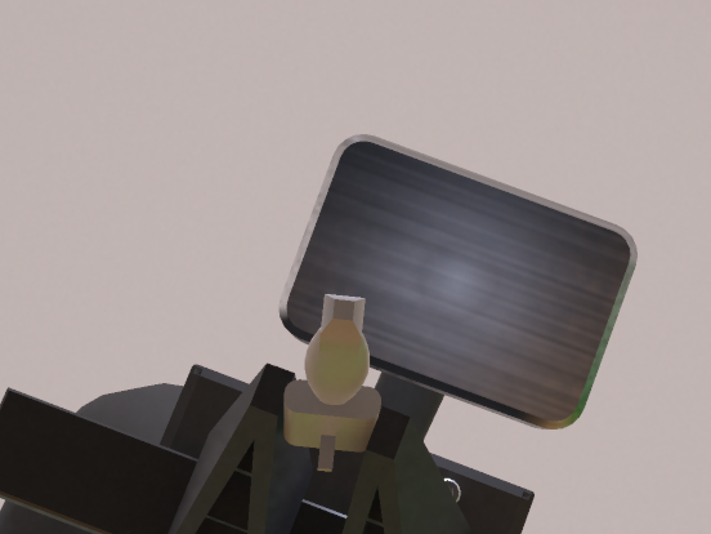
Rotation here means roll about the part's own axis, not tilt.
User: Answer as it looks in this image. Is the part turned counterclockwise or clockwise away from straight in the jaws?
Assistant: counterclockwise
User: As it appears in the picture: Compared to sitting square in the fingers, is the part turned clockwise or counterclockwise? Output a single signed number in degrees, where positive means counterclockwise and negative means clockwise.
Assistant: 15
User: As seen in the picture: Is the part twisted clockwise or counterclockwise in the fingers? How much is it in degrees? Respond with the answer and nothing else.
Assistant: 15° counterclockwise
